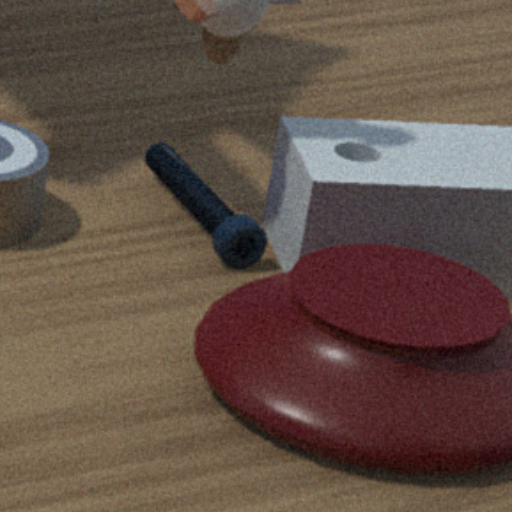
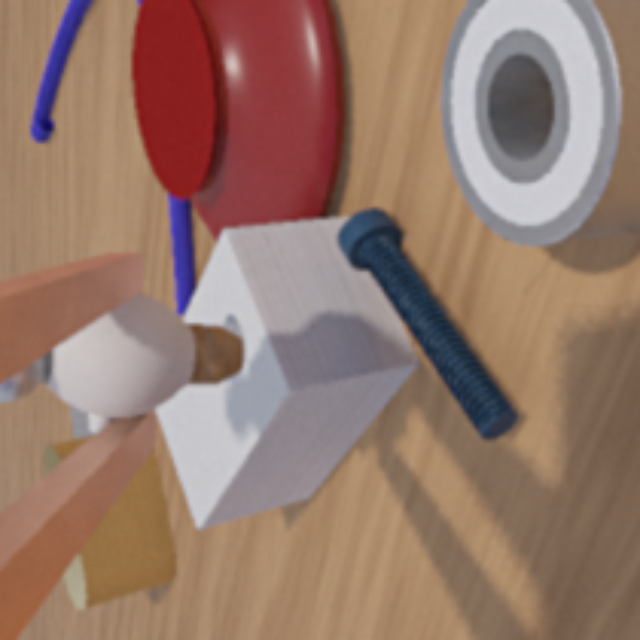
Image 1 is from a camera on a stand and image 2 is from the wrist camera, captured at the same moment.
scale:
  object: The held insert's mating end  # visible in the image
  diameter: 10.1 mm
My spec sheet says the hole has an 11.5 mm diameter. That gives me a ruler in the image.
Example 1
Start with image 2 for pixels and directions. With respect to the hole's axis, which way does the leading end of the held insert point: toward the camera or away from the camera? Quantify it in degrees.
toward, 3°
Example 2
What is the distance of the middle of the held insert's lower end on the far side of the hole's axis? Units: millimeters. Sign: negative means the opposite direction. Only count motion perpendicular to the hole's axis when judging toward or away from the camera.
-38
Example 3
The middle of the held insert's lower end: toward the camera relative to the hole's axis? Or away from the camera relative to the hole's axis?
toward
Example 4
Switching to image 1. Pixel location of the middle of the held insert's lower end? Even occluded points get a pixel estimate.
(219, 56)
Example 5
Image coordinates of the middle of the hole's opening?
(357, 152)
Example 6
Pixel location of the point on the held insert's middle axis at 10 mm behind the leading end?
(225, 21)
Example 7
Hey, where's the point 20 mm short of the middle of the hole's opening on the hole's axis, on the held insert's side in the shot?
(372, 75)
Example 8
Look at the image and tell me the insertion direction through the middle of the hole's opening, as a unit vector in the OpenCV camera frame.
[-0.08, 0.84, 0.54]
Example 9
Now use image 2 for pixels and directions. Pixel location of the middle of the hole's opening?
(233, 342)
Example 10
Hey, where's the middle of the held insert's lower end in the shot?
(238, 355)
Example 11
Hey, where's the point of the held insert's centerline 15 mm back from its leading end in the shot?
(146, 354)
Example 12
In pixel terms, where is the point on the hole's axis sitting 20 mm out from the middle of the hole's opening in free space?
(135, 359)
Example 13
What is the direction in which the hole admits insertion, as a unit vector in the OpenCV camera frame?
[0.77, -0.14, 0.62]
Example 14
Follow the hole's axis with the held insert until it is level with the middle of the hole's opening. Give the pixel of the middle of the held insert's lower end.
(319, 340)
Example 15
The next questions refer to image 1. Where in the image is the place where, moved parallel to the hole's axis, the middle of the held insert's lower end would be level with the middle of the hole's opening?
(210, 113)
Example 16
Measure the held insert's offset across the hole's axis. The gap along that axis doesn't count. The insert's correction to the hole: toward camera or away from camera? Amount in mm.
Toward camera, 10 mm.
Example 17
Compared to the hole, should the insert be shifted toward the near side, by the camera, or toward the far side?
Toward the near side, 10 mm.
